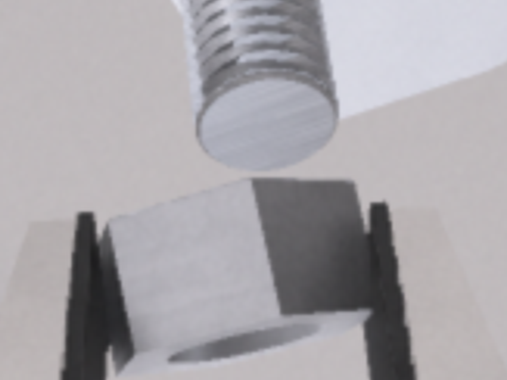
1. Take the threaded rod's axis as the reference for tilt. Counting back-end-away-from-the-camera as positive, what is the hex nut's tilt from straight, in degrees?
25 degrees
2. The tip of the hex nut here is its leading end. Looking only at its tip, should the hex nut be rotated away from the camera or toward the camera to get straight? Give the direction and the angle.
Away from the camera, 25°
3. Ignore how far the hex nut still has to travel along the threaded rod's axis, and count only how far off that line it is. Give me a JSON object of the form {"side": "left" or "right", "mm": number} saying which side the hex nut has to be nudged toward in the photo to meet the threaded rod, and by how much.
{"side": "right", "mm": 6}
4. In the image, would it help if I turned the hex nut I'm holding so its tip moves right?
Yes
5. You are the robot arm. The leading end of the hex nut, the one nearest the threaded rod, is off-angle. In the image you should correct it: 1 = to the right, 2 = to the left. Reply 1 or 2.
1
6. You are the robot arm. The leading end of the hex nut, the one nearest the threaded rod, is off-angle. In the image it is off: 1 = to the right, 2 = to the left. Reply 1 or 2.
2
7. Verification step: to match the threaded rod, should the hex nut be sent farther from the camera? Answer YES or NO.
NO
